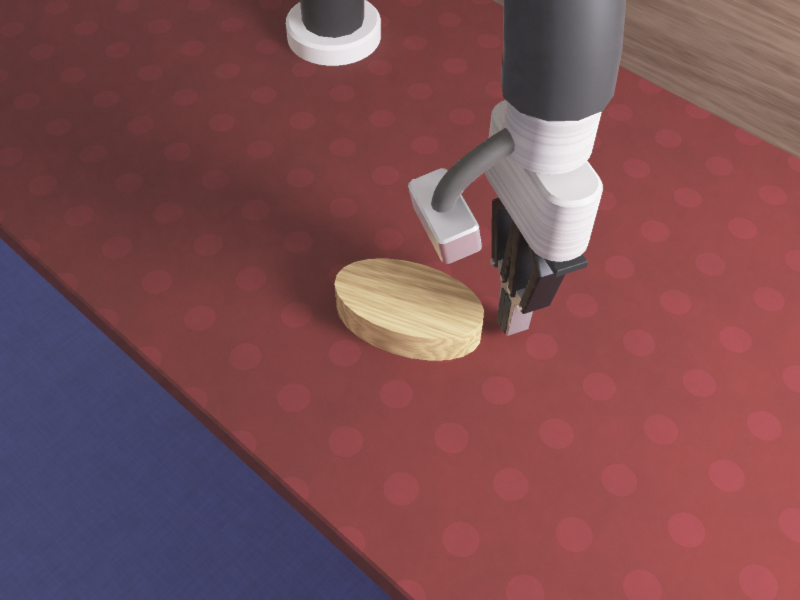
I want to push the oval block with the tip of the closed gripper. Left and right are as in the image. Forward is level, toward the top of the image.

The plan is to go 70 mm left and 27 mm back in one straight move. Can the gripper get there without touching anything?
No
